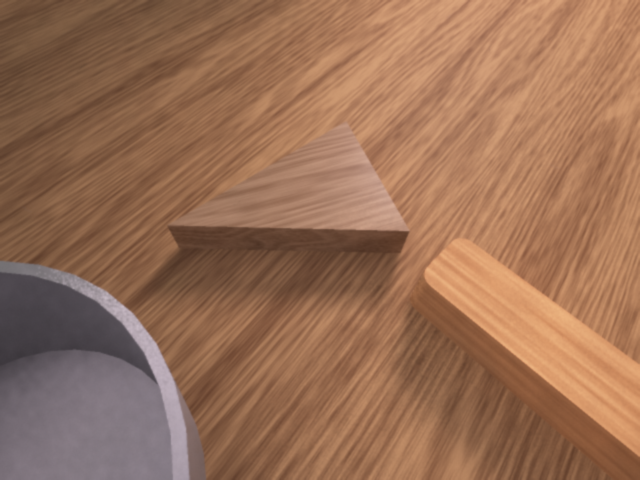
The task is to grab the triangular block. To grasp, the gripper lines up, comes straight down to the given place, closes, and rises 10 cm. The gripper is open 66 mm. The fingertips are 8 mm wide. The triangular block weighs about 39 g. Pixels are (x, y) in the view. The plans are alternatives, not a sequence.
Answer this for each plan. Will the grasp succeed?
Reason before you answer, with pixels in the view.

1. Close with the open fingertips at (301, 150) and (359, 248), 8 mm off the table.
Way in: clear.
The fingers overlap it by 11 mm from their tips.
Width at the pads: 58 mm
Once gripped, the pads press on it about 20° from head-on.
Weight: about 39 g
Center of mass: (310, 200), 10 mm horizontally from the middle of where it's gripped
The pads can hold that.
Answer: Yes.

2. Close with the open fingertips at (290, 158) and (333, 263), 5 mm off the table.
Way in: clear.
The fingers overlap it by 14 mm from their tips.
Width at the pads: 50 mm
Once gripped, the pads press on it about 20° from head-on.
Weight: about 39 g
Center of mass: (310, 200), 0 mm horizontally from the middle of where it's gripped
The pads can hold that.
Answer: Yes.
